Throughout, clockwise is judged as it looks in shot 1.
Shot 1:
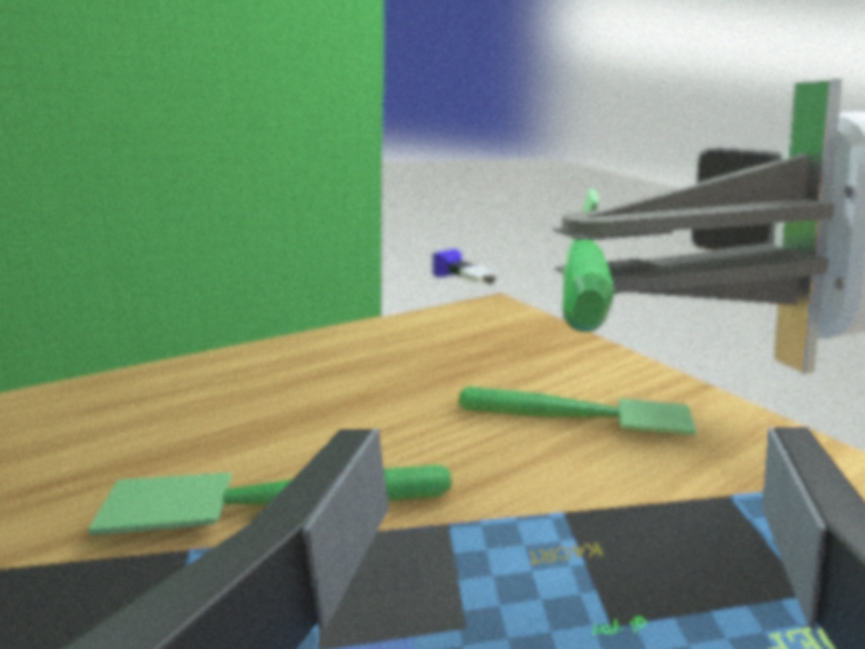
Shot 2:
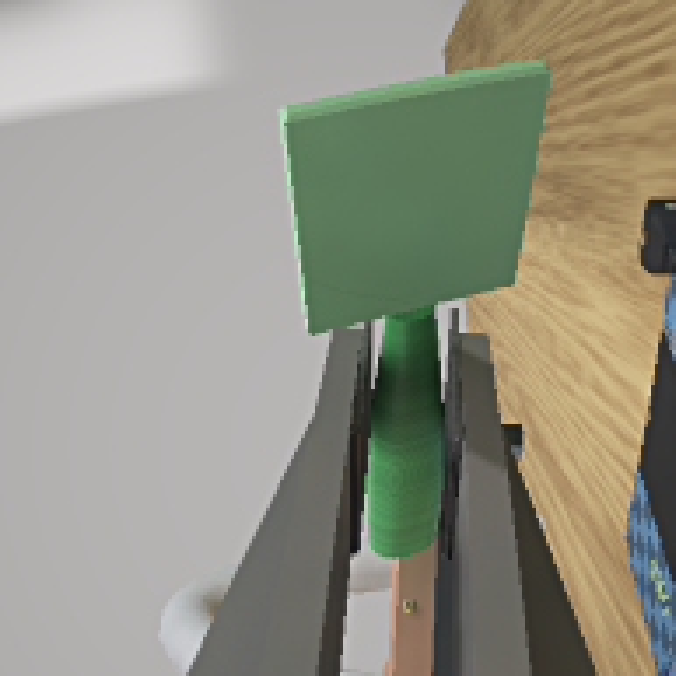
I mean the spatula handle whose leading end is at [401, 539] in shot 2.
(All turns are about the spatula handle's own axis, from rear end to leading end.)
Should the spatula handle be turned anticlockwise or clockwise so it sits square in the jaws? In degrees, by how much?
anticlockwise, 20°

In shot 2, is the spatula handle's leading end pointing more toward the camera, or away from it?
away

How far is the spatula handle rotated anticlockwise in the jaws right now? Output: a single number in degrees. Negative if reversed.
-20
